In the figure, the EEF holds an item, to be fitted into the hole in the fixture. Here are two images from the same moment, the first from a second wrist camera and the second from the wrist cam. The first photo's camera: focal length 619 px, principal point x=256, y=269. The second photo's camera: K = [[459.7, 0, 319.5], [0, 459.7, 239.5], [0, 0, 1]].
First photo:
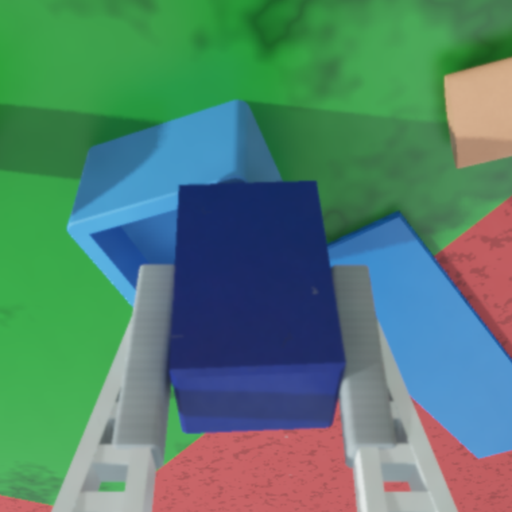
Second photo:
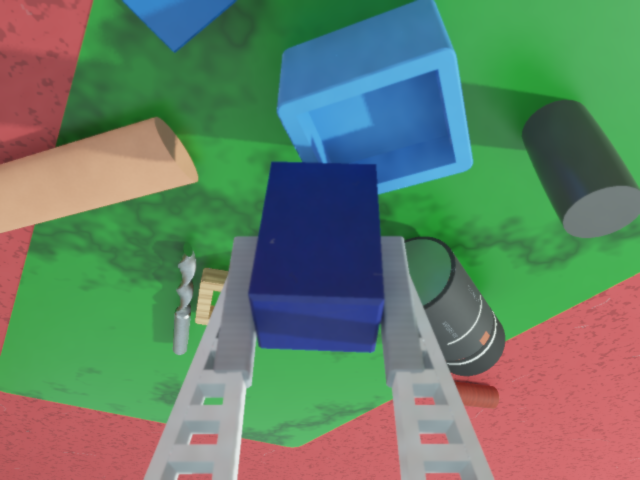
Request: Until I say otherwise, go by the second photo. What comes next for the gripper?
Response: Swing the item's back end 2° to the right, pivoting on its tip. Twist it 21° anticlockwise, as seen from its back end. Shift the item 15.1 mm to the right and 13.0 mm nearer to the camera. Then push it straight in.
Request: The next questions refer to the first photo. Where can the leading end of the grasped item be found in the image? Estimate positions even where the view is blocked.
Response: x=248, y=217
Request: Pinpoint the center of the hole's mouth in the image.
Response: x=186, y=256
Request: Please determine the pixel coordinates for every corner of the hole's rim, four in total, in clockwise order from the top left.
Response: x=88, y=234, x=232, y=193, x=277, y=276, x=149, y=307
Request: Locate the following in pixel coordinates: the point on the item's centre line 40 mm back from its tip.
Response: x=257, y=396
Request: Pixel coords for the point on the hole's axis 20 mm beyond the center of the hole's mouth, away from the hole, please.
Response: x=179, y=330
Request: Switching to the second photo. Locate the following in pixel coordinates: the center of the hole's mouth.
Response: x=379, y=140
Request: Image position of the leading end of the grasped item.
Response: x=323, y=191
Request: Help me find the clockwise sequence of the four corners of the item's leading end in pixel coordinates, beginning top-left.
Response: x=275, y=161, x=372, y=164, x=366, y=217, x=280, y=214
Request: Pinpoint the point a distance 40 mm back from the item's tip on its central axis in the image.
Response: x=316, y=322
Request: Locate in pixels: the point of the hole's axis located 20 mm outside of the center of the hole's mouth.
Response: x=388, y=197
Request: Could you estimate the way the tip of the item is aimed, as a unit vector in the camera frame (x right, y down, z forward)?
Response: [0.04, -0.75, 0.66]
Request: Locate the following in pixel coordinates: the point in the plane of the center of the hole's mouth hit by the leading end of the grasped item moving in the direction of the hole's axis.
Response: x=323, y=184
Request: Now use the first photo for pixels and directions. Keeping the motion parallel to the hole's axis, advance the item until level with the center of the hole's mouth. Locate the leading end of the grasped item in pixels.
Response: x=248, y=208
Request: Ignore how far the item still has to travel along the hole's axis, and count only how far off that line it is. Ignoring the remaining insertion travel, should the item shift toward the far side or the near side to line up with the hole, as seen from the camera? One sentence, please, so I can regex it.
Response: It should shift toward the far side.
